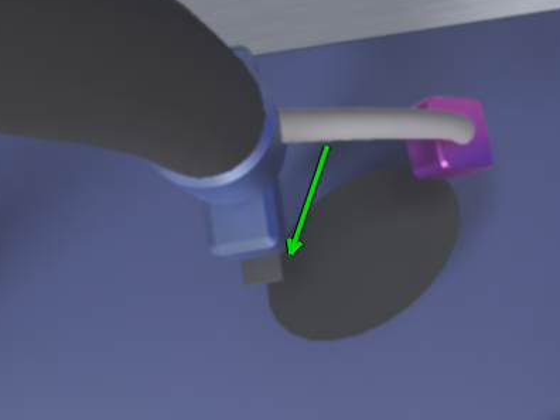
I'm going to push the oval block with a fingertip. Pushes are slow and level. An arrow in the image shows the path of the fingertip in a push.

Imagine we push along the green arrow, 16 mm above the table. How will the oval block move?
It slides, and turns counterclockwise by about 20° (seen from above).
